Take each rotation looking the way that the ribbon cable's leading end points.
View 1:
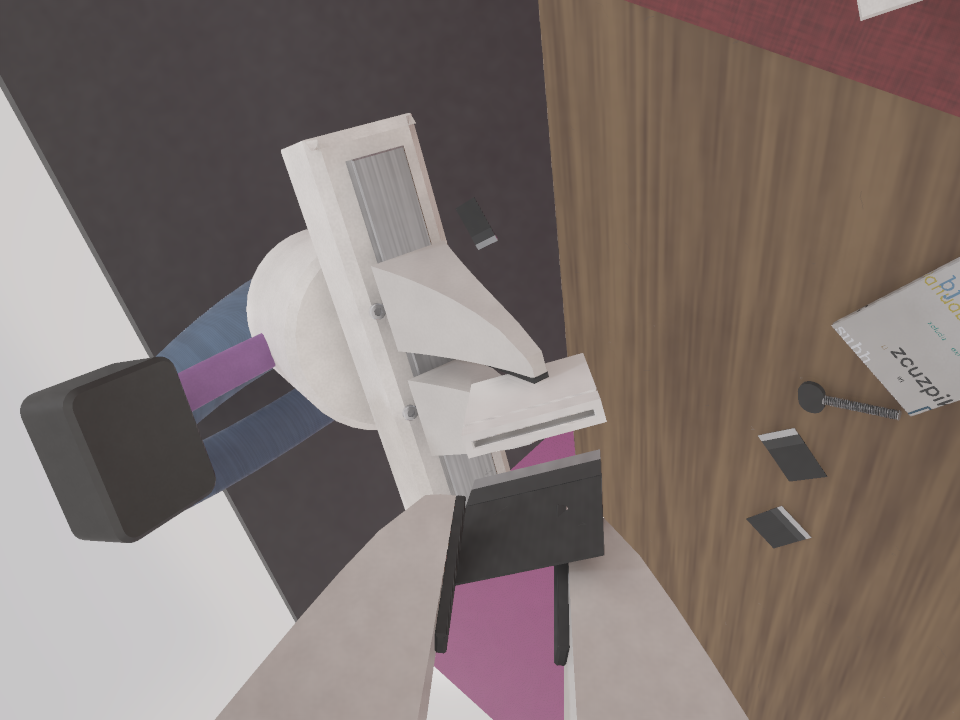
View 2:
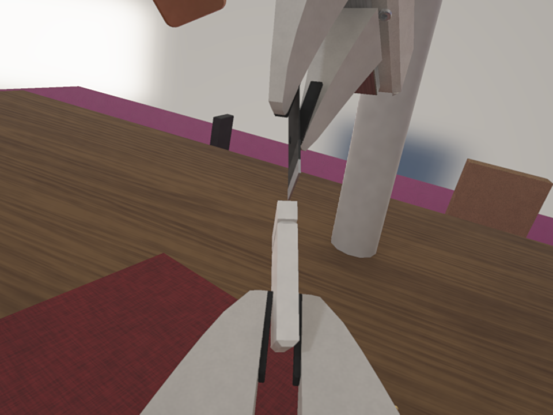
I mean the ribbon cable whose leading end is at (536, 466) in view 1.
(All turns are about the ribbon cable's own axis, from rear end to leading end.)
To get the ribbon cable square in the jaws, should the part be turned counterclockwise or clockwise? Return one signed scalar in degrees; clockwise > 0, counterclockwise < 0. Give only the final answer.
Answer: +23

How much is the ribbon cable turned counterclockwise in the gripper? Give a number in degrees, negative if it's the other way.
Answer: +23
